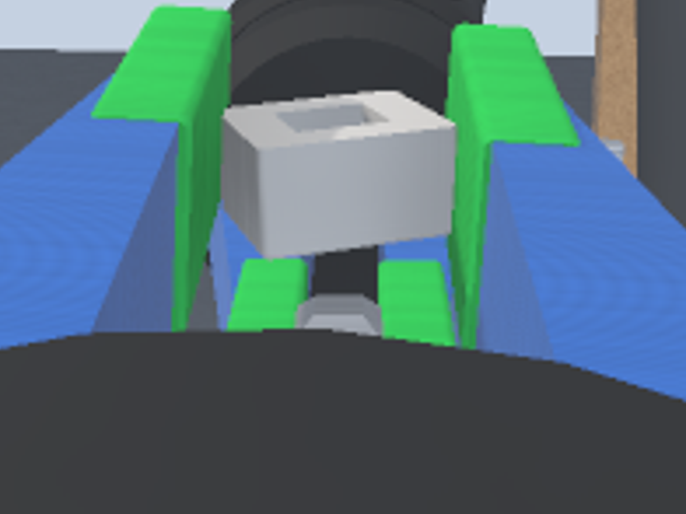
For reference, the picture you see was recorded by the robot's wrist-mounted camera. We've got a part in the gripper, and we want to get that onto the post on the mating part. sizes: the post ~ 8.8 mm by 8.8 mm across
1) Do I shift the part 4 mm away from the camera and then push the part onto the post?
Not yet. Tilt the part's top 3 deg right and 3 deg toward the camera, pivoting on its bottom. Twist it 17 deg clockwise, as seen from its top. Then make that move, and push it straight on.
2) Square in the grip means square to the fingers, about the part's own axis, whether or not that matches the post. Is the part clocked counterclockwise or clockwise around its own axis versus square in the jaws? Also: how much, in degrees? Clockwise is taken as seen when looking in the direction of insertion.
Counterclockwise, 17 deg
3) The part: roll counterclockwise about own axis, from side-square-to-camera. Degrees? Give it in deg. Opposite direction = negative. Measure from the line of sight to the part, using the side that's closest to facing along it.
16
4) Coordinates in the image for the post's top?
[339, 304]
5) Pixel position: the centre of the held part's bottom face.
[336, 220]
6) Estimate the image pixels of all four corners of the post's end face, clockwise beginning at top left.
[316, 295], [362, 296], [362, 314], [314, 314]
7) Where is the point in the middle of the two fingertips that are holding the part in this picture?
[337, 107]
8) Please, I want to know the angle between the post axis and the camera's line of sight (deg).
68 deg
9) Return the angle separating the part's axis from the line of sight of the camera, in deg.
74 deg
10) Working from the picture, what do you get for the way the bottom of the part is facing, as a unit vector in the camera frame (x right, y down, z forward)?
[0.05, 0.99, 0.14]
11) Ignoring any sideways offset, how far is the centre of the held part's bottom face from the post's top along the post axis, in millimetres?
10 mm
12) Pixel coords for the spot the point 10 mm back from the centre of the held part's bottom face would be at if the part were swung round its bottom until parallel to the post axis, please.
[337, 120]
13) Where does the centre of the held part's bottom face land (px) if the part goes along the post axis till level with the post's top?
[335, 319]
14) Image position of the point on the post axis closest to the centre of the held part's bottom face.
[340, 208]
